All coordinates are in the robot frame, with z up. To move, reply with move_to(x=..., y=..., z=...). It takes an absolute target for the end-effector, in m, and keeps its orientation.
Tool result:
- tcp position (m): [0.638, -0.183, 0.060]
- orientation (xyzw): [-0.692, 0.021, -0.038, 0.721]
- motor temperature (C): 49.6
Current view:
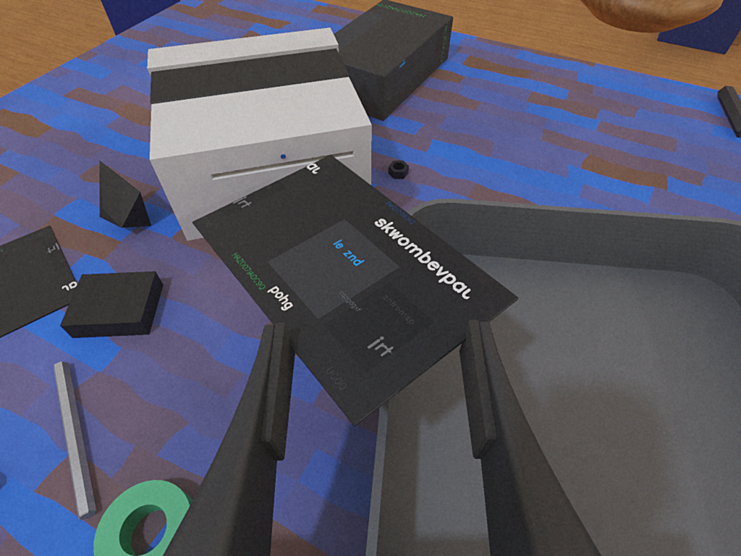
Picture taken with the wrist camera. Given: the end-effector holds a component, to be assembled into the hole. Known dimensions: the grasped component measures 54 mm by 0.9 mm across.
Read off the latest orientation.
[-0.692, 0.021, -0.038, 0.721]
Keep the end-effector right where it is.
move_to(x=0.638, y=-0.183, z=0.060)
